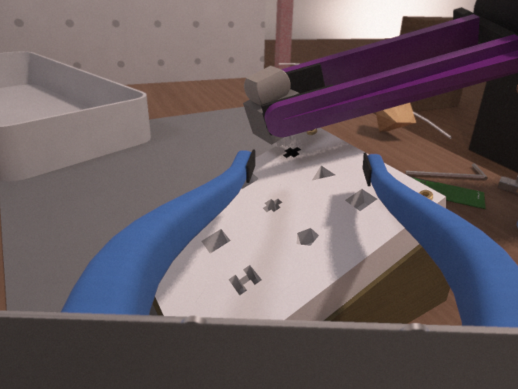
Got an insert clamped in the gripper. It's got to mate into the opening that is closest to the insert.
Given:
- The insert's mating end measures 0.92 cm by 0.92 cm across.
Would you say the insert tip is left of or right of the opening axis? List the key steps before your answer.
Tip at (283, 142), opening at (291, 152)
Gap along the axis ≈ 4.9 mm
Pushed straight in, it lands at (285, 149)
Its miss has a component of 5.7 px left
Scale that way ≈ 1.89 px/mm
Offset = 5.7 / 1.89 = 3.0 mm
Final answer: left
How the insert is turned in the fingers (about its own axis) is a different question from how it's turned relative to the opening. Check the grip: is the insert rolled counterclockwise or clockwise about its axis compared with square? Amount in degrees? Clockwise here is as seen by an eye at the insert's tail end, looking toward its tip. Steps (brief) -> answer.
Across its tip, its midline runs from (276, 146) to (289, 138)
Square in the fingers, that would run from (274, 144) to (291, 139)
So it's rolled about 28° counterclockwise
Final answer: counterclockwise, 28°
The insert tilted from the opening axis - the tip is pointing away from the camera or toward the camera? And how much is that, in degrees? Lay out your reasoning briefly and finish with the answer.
Tip at (283, 142)
30 mm back along its center line: (268, 91)
If it were straight, that would be at (267, 91)
The difference has a component of 0.2 px toward the camera
At about 0.88 px/mm, that's 0.2 / 0.88 = 0.2 mm
Its tail end leans asin(0.2 / 30) = 0° that way
Final answer: 0°
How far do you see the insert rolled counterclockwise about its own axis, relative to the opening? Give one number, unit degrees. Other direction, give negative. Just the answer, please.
3
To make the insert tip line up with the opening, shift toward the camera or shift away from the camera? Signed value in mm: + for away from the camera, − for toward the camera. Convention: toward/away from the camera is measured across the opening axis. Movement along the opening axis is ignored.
-4.2
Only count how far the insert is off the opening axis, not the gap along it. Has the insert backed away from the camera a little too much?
Yes
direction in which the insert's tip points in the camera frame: [0.20, 0.79, 0.59]
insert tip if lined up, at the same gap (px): (289, 144)
